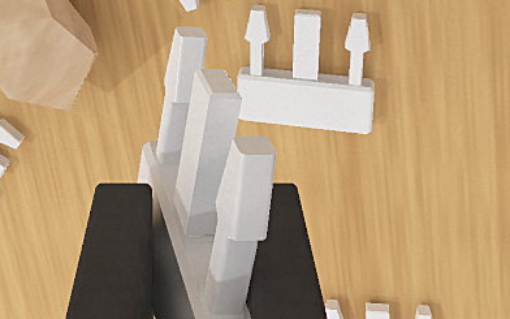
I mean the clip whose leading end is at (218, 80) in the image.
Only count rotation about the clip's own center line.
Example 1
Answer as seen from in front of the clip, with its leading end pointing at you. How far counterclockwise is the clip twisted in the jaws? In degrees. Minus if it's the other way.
14
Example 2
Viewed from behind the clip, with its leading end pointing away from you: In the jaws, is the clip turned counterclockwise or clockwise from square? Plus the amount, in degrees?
14° clockwise
